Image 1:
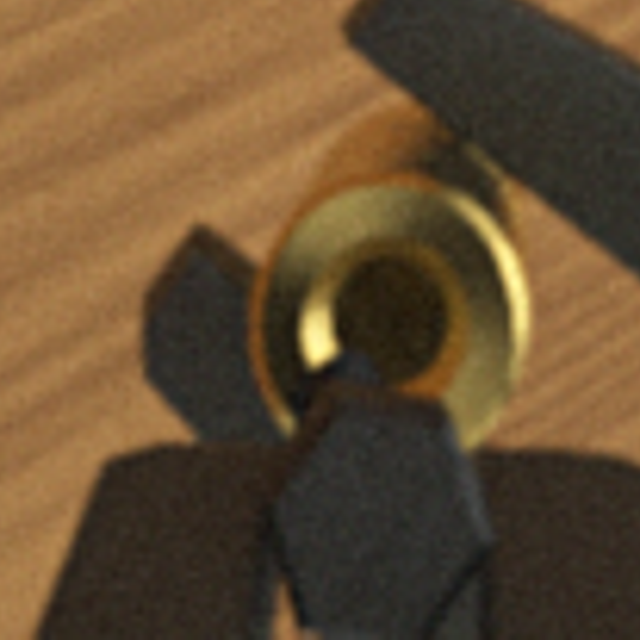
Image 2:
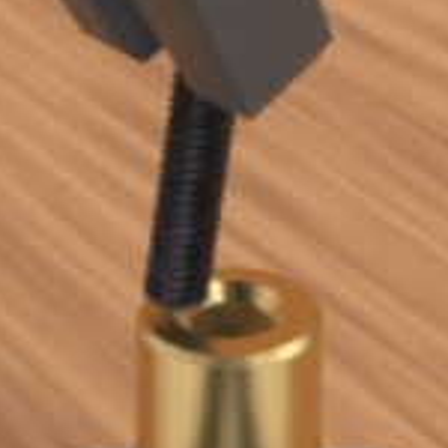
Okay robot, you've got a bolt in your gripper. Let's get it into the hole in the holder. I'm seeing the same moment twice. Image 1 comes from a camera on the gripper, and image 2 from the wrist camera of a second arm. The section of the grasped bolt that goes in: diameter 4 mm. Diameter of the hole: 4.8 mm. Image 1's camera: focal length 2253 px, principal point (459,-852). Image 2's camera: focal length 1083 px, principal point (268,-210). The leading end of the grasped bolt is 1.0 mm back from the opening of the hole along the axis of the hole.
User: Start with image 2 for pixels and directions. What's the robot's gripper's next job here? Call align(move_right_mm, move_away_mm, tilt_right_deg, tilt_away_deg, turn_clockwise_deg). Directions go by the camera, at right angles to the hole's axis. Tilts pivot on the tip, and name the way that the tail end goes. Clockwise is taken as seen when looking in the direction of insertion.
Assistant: align(3.1, 0.1, -8, 3, 0)
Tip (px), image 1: (342,407)
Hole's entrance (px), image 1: (387,325)
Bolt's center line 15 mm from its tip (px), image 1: (364,482)
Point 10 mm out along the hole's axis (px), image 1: (370,387)
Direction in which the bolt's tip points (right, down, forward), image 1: [-0.10, 0.36, 0.93]
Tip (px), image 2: (175,294)
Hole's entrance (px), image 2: (230,308)
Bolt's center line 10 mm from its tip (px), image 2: (199,128)
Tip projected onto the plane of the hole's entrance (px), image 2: (175,310)
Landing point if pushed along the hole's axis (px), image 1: (344,401)
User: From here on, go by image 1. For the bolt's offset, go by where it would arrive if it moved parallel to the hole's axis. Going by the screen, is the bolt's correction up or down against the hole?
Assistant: The correction is up on the screen.
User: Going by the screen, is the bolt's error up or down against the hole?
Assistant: The error is down on the screen.
